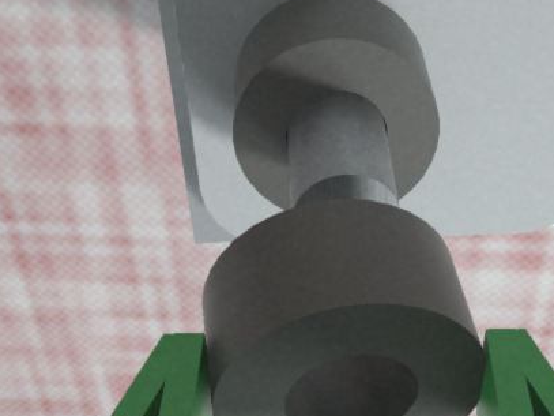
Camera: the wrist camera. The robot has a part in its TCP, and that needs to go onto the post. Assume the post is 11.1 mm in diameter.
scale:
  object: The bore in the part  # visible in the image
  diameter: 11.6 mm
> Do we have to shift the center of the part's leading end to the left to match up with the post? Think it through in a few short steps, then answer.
Leading end at (329, 294), post at (346, 220)
Gap along the axis ≈ 11.2 mm
Pushed straight on, it lands at (323, 222)
Its miss has a component of 22.8 px to the left
Scale that way ≈ 9.85 px/mm
Offset = 22.8 / 9.85 = 2.3 mm
Final answer: No
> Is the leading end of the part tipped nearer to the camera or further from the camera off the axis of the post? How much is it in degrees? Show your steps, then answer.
Leading end at (329, 294)
10 mm back along its center line: (347, 378)
If it were straight, that would be at (335, 371)
The difference has a component of 8.8 px further from the camera
At about 8.12 px/mm, that's 8.8 / 8.12 = 1.1 mm
Its tail end leans asin(1.1 / 10) = 6° that way, so its leading end points nearer to the camera
Final answer: Nearer, 6°
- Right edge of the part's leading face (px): (453, 274)
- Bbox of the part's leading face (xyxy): [201, 196, 452, 374]
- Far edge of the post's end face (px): (349, 263)
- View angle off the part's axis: 47°
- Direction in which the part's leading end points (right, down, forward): [-0.17, -0.76, 0.63]
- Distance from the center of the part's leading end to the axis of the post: 2.3 mm
